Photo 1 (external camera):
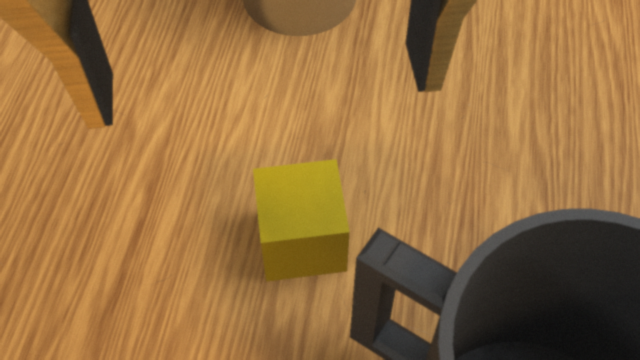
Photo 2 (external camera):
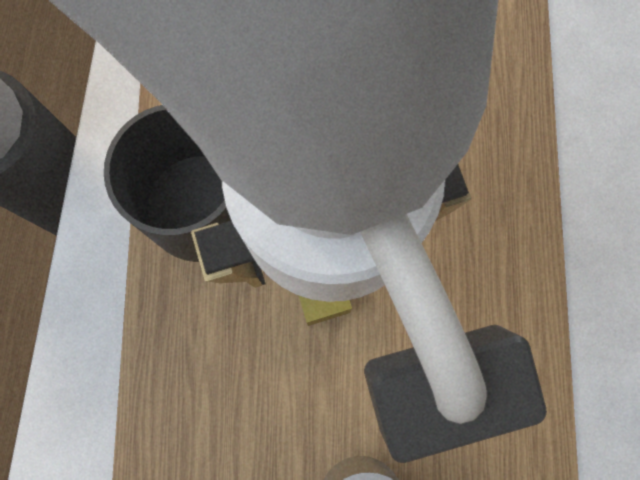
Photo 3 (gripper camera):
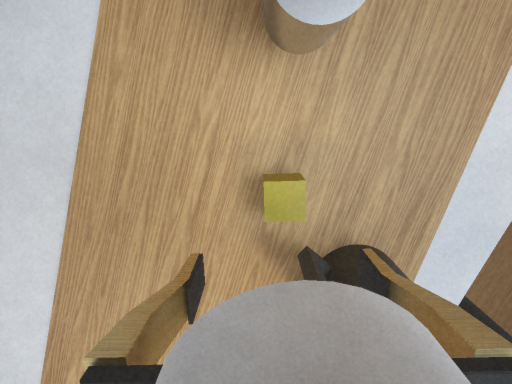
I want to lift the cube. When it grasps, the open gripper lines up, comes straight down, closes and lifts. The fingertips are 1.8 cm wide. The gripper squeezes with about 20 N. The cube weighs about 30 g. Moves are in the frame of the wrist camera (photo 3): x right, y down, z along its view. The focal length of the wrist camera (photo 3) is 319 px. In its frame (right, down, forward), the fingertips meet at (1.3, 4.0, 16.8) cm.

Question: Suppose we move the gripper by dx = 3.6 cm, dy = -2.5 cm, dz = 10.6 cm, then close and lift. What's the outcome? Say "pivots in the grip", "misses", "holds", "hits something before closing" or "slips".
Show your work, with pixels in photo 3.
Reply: Open fingertips: (266, 209) and (360, 207)
Their height above the table: 0.7 cm
Way in: a finger hits the cube at (267, 221).
Answer: hits something before closing
